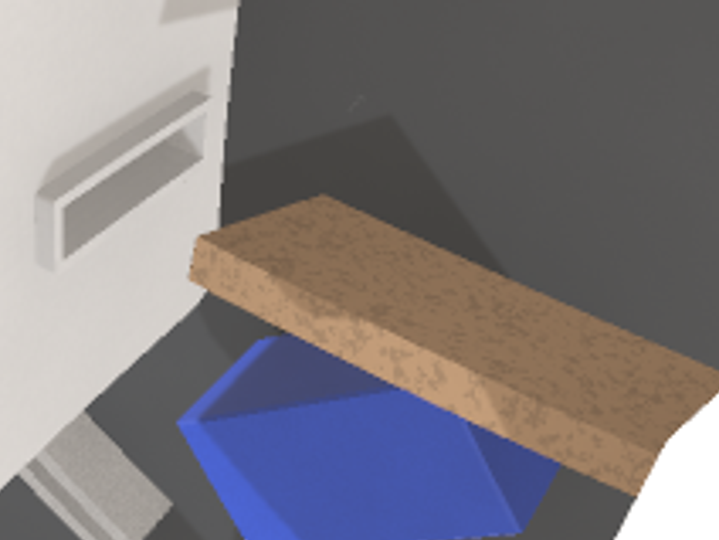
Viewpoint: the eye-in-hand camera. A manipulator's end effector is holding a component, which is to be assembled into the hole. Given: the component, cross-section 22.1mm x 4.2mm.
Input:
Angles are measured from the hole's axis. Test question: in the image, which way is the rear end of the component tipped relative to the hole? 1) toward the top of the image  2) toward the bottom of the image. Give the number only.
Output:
2
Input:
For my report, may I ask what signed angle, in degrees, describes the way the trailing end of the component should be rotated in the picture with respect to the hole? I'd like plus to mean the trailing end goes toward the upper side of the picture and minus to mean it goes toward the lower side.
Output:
+2°
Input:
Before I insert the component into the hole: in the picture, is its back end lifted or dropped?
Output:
Dropped
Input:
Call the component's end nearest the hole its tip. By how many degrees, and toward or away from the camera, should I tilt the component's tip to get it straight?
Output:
3 degrees, toward the camera.
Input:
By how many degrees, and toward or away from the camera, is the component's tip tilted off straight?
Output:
3 degrees, away from the camera.
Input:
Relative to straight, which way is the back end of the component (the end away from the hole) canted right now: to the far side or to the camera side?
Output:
Camera side
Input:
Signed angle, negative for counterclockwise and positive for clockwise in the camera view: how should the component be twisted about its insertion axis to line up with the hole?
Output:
-15°
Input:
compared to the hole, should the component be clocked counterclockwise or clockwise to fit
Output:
counterclockwise
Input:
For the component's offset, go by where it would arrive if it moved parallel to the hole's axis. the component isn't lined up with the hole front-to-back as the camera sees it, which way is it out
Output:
back, away from the camera
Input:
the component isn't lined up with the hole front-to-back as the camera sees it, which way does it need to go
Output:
forward, toward the camera
